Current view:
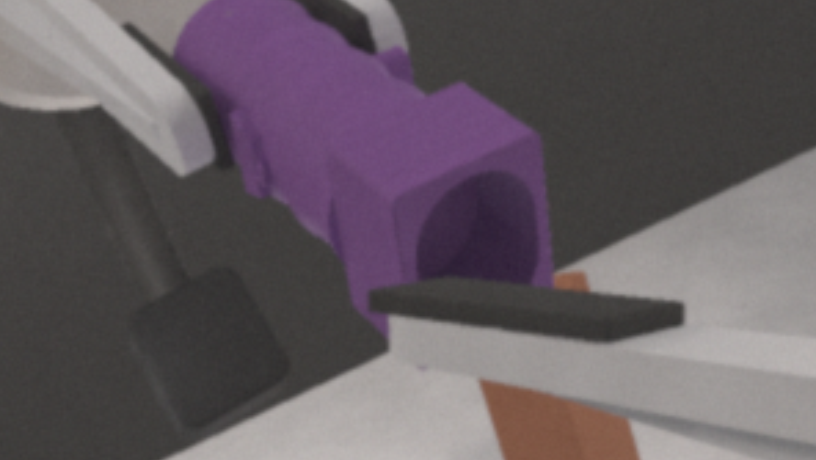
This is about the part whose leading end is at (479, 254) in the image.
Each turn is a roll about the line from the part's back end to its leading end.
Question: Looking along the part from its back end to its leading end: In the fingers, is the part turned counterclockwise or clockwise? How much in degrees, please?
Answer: 4° counterclockwise

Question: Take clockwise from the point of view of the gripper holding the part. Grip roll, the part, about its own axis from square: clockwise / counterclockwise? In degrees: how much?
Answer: 4° counterclockwise

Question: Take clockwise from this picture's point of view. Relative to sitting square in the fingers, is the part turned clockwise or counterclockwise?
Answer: clockwise
